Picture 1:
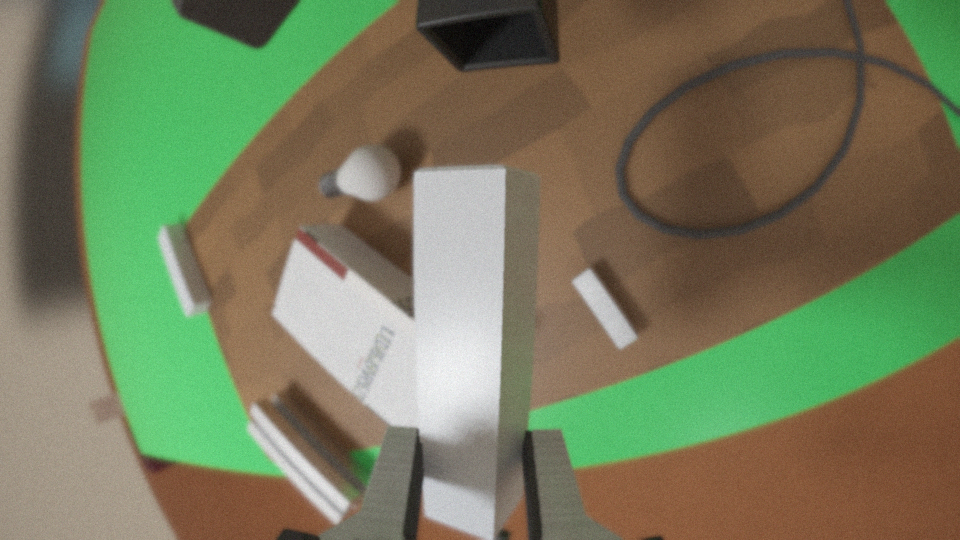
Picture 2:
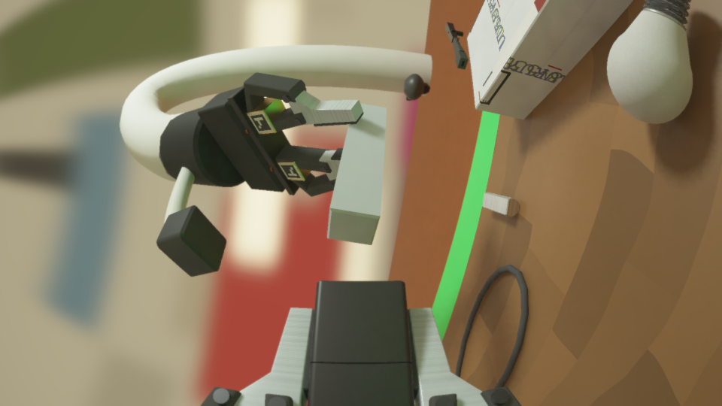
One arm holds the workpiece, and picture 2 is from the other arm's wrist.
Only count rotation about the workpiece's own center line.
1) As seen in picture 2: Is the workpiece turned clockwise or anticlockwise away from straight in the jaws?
clockwise
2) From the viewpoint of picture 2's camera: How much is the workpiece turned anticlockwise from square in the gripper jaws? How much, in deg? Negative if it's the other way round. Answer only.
-26.9
